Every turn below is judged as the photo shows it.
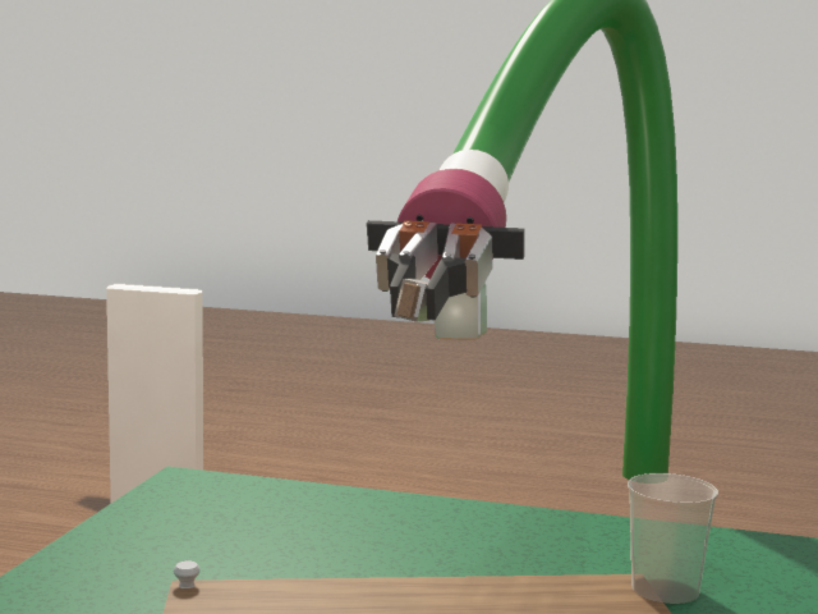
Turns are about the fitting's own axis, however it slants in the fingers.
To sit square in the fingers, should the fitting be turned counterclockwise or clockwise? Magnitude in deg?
counterclockwise, 10°
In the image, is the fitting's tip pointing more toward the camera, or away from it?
toward
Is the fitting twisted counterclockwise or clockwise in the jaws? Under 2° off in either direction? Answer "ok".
clockwise
